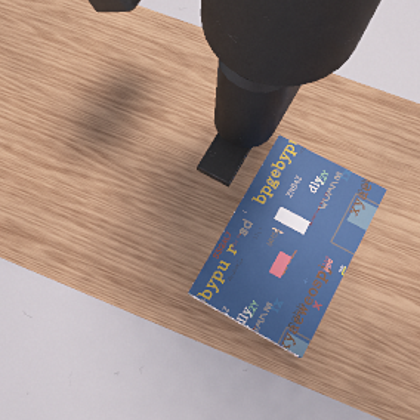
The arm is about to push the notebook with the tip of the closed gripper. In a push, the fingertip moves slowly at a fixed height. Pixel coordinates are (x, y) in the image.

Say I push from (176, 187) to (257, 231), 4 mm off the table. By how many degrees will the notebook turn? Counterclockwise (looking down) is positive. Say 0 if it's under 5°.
0
